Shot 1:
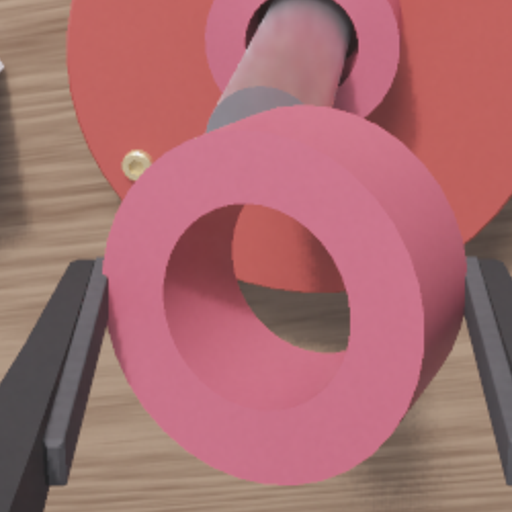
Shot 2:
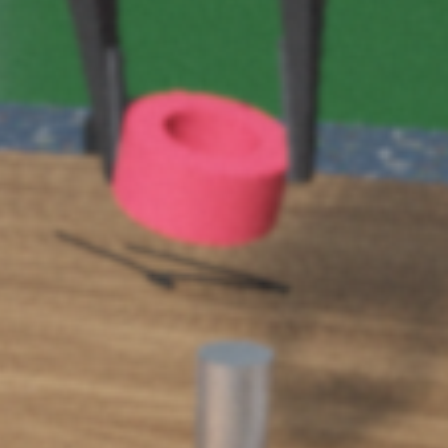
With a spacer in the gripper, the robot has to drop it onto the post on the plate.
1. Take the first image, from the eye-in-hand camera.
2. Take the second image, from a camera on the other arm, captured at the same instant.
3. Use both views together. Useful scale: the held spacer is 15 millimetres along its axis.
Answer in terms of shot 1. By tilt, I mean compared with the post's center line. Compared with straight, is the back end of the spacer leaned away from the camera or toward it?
Toward the camera
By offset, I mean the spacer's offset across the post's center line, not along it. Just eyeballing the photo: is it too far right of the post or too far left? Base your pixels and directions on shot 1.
It's too far right.
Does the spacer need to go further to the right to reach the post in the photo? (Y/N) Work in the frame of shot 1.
N
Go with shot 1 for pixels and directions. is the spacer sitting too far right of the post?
yes
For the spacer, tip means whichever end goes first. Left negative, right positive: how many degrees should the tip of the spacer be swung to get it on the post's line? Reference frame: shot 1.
-18.3°
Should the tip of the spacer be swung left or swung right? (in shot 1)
It should be swung left.
